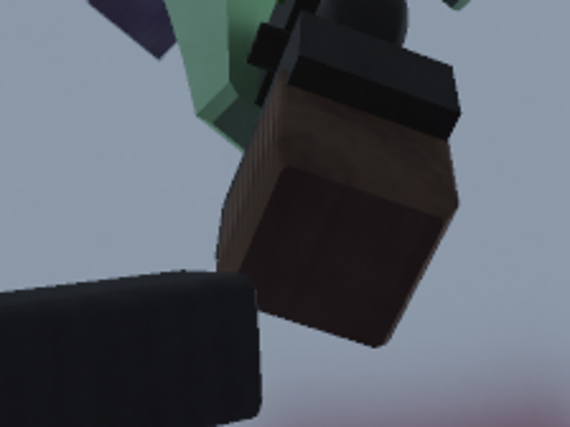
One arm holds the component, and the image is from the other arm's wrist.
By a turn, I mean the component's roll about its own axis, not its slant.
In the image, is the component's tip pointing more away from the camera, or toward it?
toward
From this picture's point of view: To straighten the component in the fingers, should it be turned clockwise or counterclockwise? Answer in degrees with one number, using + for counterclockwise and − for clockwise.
-21.4
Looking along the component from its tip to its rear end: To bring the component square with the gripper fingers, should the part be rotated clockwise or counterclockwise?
clockwise
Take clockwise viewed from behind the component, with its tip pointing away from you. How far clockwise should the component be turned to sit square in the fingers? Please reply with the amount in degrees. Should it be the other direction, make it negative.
-21.4
